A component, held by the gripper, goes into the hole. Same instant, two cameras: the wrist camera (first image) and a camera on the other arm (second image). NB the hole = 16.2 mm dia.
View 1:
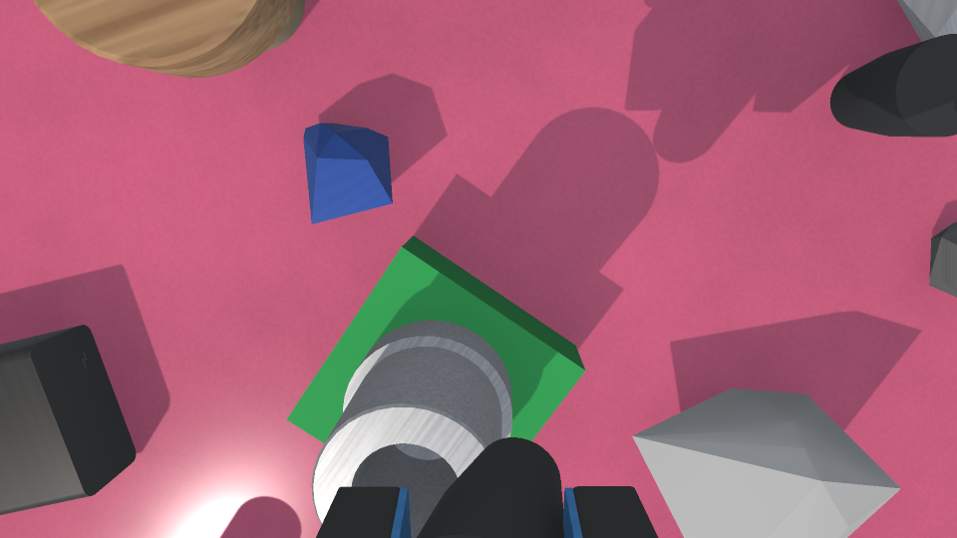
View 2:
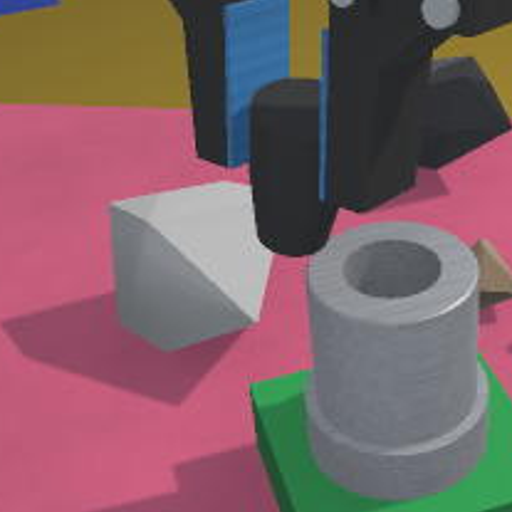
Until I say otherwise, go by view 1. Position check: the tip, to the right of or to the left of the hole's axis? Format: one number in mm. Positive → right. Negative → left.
15.3

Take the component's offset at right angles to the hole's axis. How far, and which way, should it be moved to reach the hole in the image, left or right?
15.3 mm left

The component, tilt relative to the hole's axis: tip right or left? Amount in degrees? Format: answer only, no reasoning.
right, 11.7°

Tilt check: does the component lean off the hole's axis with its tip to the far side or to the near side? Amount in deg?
near side, 1.8°

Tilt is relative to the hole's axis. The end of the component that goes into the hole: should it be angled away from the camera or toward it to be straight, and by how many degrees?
Away from the camera, 1.8°

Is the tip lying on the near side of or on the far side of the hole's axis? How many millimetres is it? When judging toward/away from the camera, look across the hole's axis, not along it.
near side, 7.2 mm
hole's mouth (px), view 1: (406, 494)
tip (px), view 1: (517, 477)
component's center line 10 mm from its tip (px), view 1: (502, 521)
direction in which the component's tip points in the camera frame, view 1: [0.24, -0.19, 0.95]
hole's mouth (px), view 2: (391, 268)
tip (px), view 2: (292, 232)
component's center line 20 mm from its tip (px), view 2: (303, 134)
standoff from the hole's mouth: 4.0 mm
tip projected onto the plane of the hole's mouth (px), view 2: (294, 252)
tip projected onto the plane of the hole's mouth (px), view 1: (516, 462)
